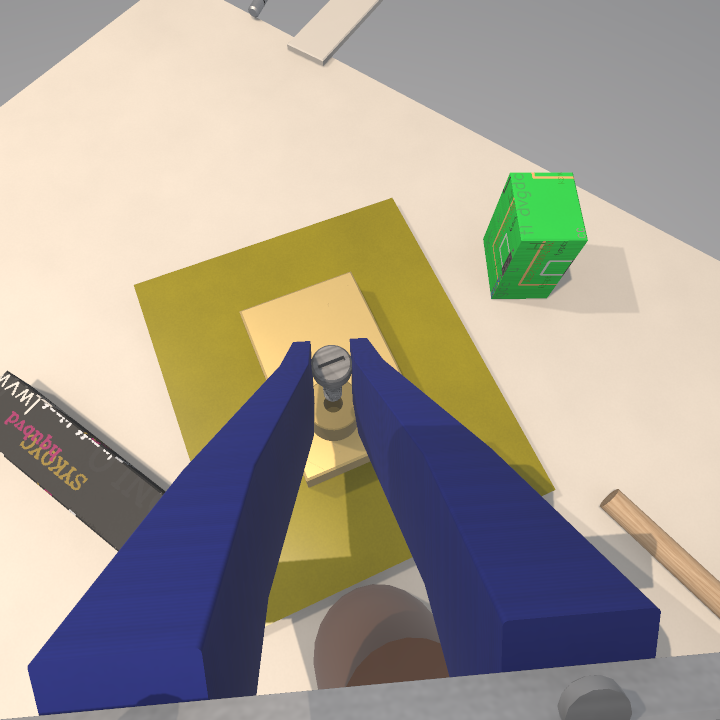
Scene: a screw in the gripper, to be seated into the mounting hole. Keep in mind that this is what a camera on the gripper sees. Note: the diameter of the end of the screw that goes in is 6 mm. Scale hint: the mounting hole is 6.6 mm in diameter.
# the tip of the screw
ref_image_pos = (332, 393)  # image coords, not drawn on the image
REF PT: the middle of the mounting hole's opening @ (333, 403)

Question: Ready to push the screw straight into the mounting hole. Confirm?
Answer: Yes. It's lined up and straight, so slide it straight in.

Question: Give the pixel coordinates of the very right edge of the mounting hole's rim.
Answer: (342, 402)

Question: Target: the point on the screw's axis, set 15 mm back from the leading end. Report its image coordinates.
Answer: (332, 376)

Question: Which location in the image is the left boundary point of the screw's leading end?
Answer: (323, 393)

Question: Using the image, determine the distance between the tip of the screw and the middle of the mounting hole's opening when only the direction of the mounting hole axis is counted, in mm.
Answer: 11

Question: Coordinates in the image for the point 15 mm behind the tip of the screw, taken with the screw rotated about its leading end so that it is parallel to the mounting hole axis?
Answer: (332, 376)

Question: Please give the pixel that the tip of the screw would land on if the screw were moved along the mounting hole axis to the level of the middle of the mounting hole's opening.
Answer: (333, 403)
